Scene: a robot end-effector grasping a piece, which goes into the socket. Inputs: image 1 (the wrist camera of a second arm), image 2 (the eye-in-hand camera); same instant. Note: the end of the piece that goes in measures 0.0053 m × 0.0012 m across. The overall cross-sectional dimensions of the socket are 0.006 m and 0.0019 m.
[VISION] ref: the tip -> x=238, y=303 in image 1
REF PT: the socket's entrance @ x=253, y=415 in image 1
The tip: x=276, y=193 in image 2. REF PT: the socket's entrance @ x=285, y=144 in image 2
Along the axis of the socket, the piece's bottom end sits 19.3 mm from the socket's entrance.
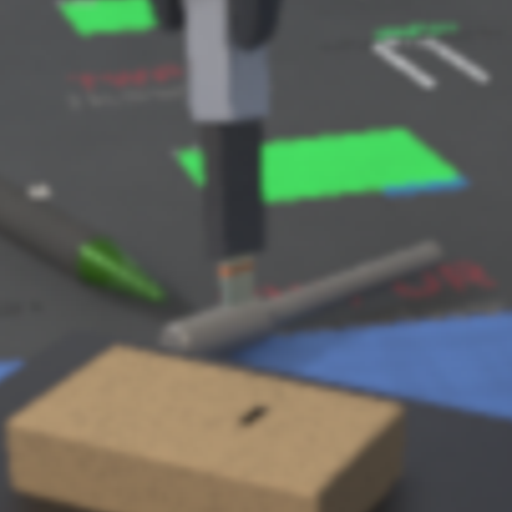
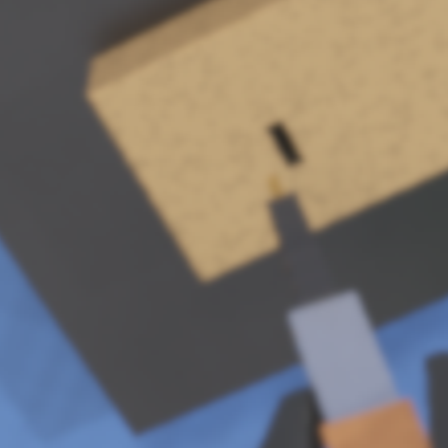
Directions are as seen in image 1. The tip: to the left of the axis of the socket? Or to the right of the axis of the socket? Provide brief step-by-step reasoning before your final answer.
Tip at x=238, y=303, socket at x=253, y=415
Gap along the axis ≈ 19.3 mm
Pushed straight in, it lands at x=241, y=426
Its miss has a component of 12.0 px to the left
Scale that way ≈ 6.91 px/mm
Offset = 12.0 / 6.91 = 1.7 mm
Answer: left
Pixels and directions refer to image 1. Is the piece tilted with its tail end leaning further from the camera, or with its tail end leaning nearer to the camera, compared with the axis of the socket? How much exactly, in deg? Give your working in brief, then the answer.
If it were straight, the piece would be seen about 67° from end-on
It's seen about 78° from end-on
Its tail end leans 78 - 67 = 11° further from the camera, so its tip points nearer to the camera
Answer: further, 11 degrees
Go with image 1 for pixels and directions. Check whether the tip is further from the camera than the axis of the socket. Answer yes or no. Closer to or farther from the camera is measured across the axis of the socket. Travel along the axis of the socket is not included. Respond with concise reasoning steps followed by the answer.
Image 1: tip at x=238, y=303, socket at x=253, y=415
Image 2: tip at x=276, y=193, socket at x=285, y=144
Let g be the gap along the axis, d the offset away from image 1's camera, and s the offset to the right in image 1
s ≈ -1.7 mm
In image 1 it looks 15.7 mm out along the axis: 0.89 g + 0.45 d = 15.7
In image 2 it looks -1.5 mm across the axis (right is positive): 0.77 d - 0.64 s = -1.5
Solving: g = 19.3 mm, d = -3.4 mm
Answer: no
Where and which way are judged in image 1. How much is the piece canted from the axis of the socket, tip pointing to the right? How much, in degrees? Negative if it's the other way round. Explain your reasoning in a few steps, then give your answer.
Tip at x=238, y=303
30 mm back along its center line: x=229, y=85
If it were straight, that would be at x=233, y=93
The difference has a component of 4.2 px to the left
At about 7.57 px/mm, that's 4.2 / 7.57 = 0.6 mm
Its tail end leans asin(0.6 / 30) = 1° that way, so its tip points to the right
Answer: 1
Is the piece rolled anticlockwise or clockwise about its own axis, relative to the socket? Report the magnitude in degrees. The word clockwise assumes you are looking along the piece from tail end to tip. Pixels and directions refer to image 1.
clockwise, 13 degrees
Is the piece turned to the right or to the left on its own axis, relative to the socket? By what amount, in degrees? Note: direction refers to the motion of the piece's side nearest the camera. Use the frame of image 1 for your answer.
left, 13 degrees
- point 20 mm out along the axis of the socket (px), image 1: x=250, y=289
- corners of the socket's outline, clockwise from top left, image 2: x=267, y=128, x=281, y=121, x=303, y=160, x=289, y=167
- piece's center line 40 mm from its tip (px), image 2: x=365, y=422
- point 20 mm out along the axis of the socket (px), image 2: x=293, y=222
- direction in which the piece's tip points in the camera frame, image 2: [-0.26, -0.54, 0.80]
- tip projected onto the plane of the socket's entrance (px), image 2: x=270, y=120
